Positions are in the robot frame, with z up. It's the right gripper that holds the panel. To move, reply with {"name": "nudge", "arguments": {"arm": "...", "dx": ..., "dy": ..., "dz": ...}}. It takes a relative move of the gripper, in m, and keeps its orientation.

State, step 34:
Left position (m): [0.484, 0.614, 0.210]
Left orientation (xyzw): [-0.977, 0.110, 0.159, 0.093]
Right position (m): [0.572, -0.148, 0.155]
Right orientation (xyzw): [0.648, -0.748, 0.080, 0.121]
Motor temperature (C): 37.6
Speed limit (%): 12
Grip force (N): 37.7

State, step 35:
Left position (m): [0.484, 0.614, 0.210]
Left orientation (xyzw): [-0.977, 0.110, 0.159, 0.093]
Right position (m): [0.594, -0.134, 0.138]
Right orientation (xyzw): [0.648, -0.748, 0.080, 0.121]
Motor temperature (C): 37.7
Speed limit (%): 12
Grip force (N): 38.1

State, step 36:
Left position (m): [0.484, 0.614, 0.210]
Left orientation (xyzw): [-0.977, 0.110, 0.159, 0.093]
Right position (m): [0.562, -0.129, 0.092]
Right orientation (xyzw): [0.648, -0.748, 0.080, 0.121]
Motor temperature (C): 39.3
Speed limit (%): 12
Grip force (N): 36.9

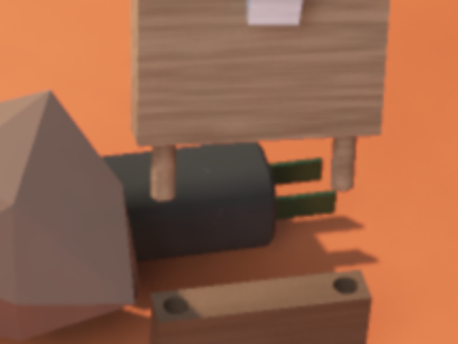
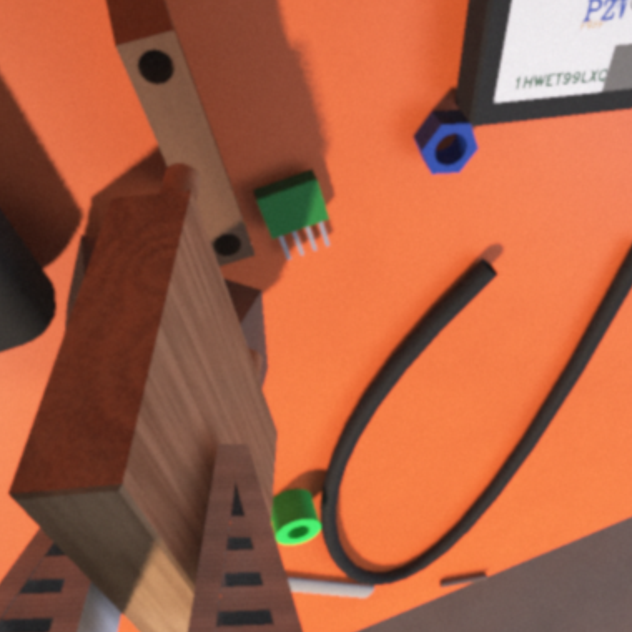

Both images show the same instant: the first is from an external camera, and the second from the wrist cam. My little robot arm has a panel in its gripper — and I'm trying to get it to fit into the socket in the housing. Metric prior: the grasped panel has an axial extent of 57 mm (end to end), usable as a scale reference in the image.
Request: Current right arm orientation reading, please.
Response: [0.648, -0.748, 0.080, 0.121]

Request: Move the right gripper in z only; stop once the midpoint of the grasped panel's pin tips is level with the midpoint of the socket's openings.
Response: {"name": "nudge", "arguments": {"arm": "right", "dx": 0.000, "dy": 0.000, "dz": -0.027}}

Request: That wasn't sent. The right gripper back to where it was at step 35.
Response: {"name": "nudge", "arguments": {"arm": "right", "dx": 0.032, "dy": -0.005, "dz": 0.046}}
